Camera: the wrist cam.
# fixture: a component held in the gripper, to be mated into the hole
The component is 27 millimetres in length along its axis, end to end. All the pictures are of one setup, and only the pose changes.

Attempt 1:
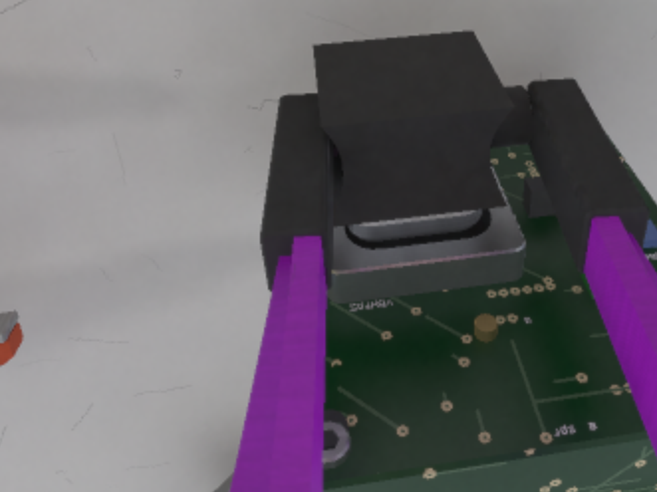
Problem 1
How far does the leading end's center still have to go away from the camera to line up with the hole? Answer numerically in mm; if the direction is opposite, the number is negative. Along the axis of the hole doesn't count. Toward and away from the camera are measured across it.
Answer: 0
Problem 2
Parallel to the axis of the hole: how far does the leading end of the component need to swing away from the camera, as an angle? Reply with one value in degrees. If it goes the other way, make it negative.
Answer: 0
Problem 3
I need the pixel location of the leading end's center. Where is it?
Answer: (408,194)
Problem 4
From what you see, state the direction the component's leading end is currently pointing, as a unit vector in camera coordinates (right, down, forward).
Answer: [0.03, 0.85, 0.52]

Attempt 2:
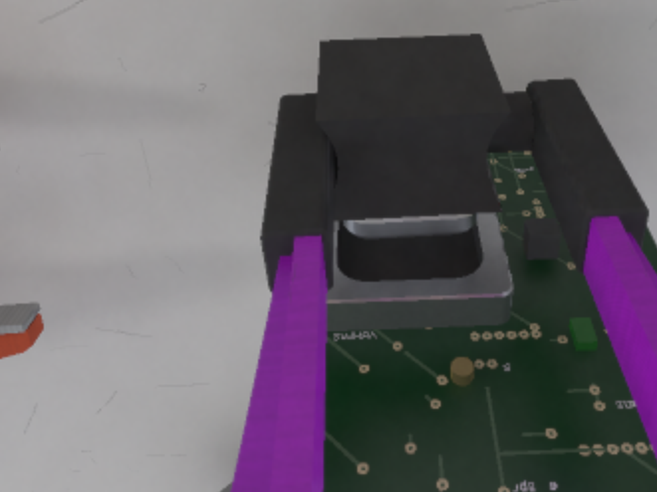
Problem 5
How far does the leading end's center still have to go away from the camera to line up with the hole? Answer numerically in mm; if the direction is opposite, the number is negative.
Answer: -2
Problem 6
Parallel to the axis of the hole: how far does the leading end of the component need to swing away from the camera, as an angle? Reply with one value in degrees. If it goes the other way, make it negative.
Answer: 0
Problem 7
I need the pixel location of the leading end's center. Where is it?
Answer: (407,194)
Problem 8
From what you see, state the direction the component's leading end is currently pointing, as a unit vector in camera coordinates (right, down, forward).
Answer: [0.02, 0.86, 0.52]
